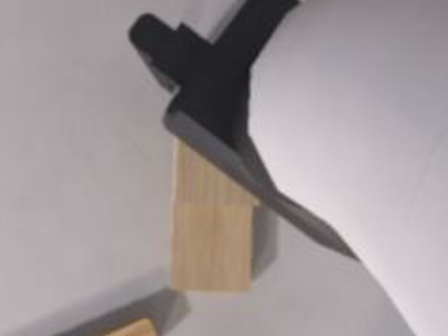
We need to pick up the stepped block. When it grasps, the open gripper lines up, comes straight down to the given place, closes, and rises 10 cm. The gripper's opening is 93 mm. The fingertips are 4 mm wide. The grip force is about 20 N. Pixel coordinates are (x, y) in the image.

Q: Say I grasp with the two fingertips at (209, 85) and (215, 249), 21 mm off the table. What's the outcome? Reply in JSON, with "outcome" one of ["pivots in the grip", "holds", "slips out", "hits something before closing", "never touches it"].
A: {"outcome": "holds"}
